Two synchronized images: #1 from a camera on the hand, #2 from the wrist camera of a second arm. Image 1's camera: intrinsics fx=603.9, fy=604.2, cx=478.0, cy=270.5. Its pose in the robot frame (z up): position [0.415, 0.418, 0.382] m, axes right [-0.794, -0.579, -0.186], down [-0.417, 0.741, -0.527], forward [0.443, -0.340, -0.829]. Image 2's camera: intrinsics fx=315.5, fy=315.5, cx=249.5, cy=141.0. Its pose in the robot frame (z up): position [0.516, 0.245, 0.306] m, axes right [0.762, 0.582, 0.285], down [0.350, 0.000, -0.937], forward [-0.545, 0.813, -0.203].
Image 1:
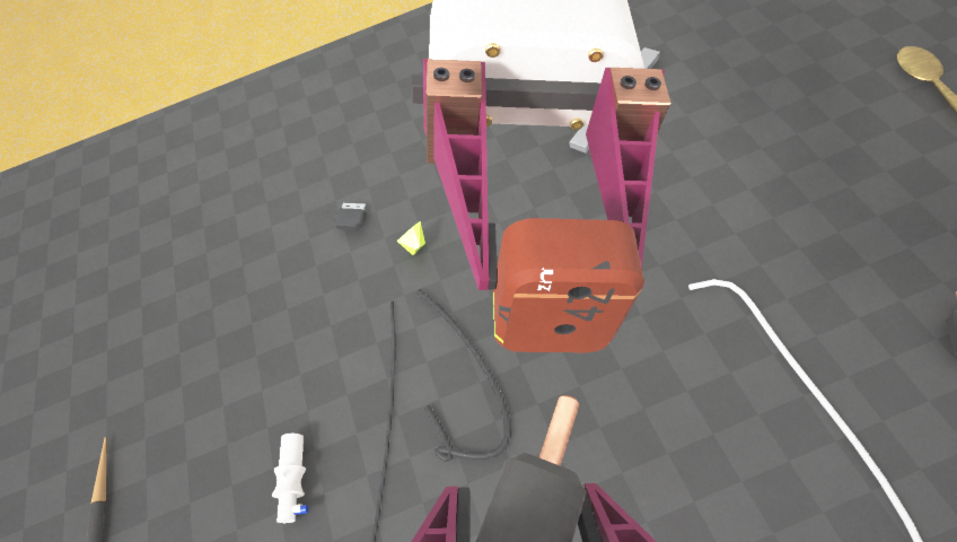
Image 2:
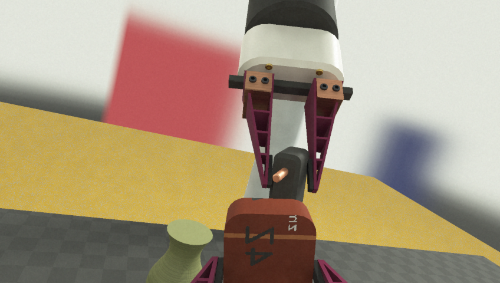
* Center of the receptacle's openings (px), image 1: (571, 312)
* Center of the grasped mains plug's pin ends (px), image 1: (564, 414)
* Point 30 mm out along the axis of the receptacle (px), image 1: (585, 427)
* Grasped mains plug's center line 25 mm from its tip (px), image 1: (527, 526)
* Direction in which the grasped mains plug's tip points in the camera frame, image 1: [0.36, -0.79, 0.49]
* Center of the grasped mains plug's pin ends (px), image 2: (273, 196)
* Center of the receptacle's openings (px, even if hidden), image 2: (264, 232)
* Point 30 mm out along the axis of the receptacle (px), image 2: (262, 203)
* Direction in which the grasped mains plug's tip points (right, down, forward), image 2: [-0.38, 0.14, -0.91]
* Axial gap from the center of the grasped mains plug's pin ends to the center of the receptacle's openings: 28.8 mm
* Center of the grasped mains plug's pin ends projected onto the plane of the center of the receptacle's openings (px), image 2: (278, 222)
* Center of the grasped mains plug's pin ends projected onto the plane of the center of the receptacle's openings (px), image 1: (553, 301)

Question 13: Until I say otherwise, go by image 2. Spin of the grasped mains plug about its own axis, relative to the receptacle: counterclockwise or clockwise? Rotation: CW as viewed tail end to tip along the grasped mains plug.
Counterclockwise

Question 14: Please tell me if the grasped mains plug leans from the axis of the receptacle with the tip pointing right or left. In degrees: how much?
Left, 22 deg

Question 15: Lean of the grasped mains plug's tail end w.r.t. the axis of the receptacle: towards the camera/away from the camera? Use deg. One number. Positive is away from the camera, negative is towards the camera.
7

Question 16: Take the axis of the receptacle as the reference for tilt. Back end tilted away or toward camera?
away

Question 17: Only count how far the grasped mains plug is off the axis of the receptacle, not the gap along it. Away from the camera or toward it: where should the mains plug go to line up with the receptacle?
Away from it

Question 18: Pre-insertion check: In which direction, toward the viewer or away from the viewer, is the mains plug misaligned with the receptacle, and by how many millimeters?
Toward the viewer, 4.0 mm

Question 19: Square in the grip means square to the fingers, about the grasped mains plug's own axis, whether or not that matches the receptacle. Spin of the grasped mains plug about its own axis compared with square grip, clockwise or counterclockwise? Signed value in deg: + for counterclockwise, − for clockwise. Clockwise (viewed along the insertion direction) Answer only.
0

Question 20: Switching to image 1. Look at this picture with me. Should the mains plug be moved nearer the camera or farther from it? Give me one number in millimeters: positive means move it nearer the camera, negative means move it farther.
-6.2 mm

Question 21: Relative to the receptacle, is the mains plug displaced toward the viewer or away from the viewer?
Toward the viewer
